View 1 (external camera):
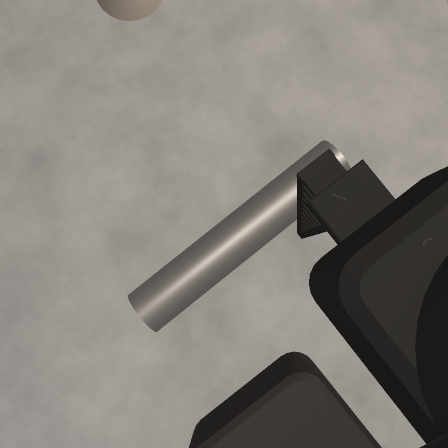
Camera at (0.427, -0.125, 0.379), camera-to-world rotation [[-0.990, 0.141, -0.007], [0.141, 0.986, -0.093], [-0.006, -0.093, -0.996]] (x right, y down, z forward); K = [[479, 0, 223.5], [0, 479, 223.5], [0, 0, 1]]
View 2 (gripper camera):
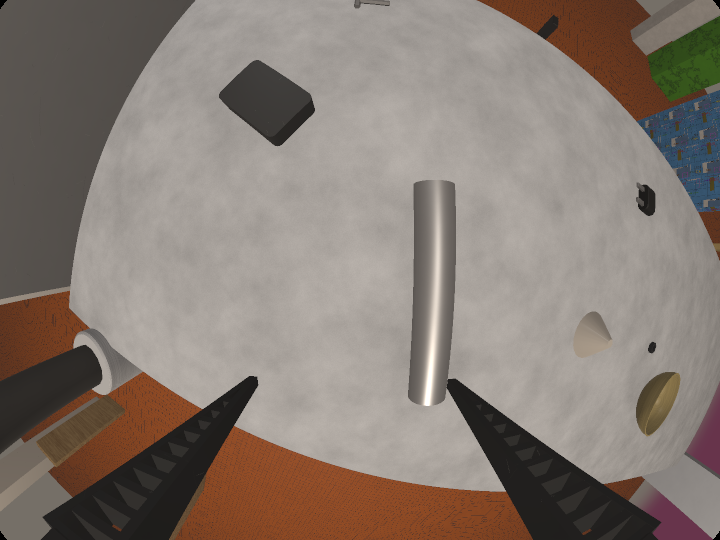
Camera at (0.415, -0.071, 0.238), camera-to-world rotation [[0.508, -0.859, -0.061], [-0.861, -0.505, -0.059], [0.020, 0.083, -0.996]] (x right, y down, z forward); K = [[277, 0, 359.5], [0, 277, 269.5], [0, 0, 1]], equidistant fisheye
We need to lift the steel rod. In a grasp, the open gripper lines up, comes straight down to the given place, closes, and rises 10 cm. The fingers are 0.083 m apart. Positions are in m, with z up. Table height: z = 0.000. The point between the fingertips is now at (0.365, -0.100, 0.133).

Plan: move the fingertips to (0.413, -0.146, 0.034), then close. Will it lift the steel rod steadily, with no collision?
No

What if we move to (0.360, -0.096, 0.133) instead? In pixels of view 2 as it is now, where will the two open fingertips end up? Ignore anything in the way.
(246, 384) and (434, 389)

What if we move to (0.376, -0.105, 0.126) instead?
(281, 362) and (463, 361)

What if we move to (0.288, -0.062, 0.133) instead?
(160, 434) and (293, 462)

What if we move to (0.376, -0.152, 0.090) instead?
(369, 374) and (497, 367)
